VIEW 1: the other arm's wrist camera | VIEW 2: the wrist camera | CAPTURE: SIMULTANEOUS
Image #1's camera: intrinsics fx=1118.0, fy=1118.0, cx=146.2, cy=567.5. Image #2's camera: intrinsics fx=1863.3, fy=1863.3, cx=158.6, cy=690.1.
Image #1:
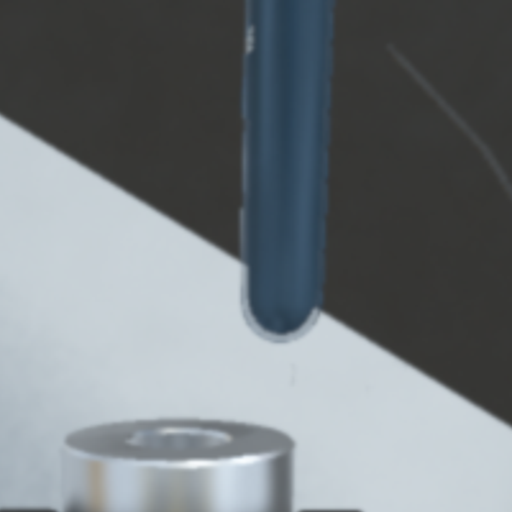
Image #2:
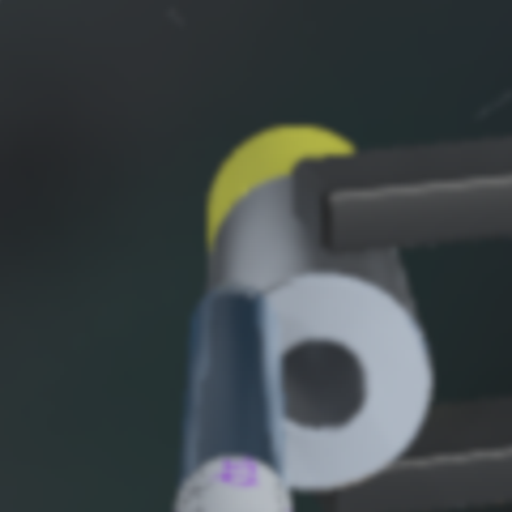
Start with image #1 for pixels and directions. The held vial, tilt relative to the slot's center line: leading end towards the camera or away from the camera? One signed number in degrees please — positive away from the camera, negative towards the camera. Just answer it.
-0.6

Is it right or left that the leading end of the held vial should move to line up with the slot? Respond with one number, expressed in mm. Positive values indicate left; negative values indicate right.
10.3

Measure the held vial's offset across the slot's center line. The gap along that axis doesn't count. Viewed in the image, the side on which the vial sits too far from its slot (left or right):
Right

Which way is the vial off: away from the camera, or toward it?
away
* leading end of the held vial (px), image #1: (280, 342)
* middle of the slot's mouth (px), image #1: (177, 438)
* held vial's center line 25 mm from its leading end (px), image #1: (287, 82)
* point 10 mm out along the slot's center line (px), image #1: (177, 336)
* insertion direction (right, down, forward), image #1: [0.01, 0.95, 0.30]
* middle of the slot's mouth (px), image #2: (318, 386)
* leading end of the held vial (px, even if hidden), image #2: (235, 315)
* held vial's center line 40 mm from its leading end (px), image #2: (233, 469)
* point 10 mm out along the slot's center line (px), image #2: (322, 420)
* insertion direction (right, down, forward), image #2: [0.03, -0.48, 0.88]
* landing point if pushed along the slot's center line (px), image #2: (234, 289)
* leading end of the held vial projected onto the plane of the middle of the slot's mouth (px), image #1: (278, 423)

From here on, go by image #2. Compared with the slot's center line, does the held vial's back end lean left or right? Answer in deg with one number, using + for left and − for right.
0.6
